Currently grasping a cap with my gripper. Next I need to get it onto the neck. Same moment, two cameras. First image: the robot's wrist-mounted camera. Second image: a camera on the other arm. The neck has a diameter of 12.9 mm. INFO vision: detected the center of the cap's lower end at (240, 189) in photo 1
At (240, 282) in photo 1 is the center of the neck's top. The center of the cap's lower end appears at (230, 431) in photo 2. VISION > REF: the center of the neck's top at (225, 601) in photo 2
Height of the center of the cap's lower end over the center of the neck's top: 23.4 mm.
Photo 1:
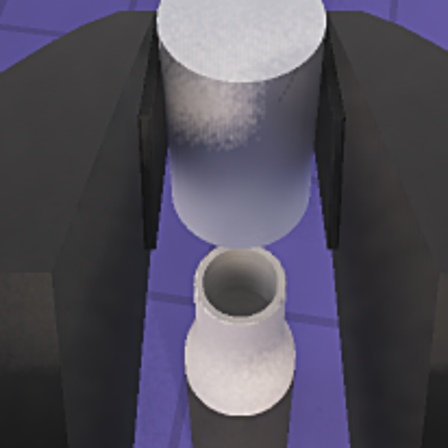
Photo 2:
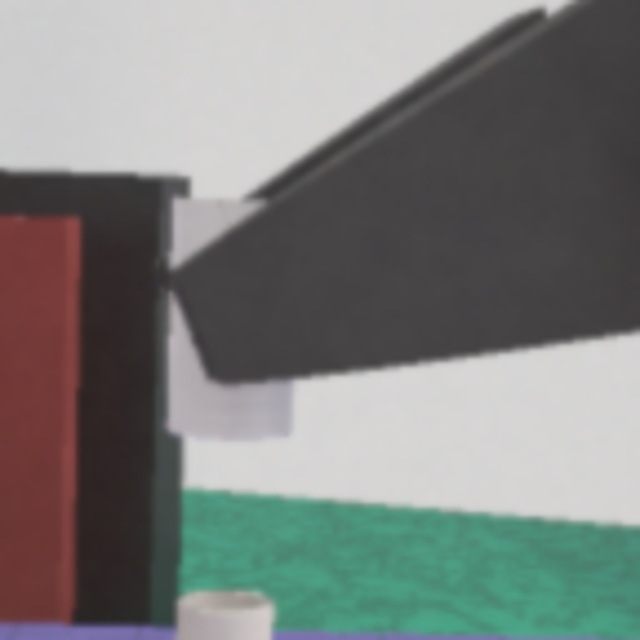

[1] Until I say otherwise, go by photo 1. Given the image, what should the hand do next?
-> It's lined up and straight, so slide it straight on.
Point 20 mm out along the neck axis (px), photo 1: (240, 204)
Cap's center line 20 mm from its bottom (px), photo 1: (241, 87)
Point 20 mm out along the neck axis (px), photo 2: (229, 456)
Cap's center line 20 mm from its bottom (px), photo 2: (234, 283)
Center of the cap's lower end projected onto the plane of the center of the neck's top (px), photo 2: (225, 601)
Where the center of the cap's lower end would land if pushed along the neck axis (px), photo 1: (240, 282)
